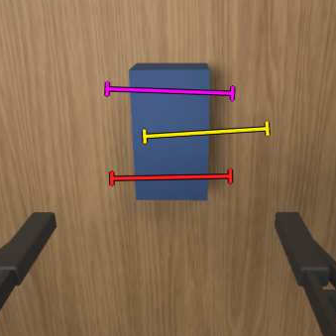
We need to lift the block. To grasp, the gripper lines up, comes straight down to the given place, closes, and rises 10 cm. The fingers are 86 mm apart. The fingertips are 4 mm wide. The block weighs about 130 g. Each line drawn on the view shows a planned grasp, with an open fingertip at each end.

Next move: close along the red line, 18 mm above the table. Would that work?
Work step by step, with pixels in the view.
Open fingertips: (111, 178) and (230, 176)
Way in: clear.
The fingers overlap it by 14 mm from their tips.
Width at the pads: 49 mm
Once gripped, the pads press on it head-on.
Weight: about 130 g
Center of mass: (171, 131), 35 mm horizontally from the middle of where it's gripped
The pads can hold that.
Answer: Yes
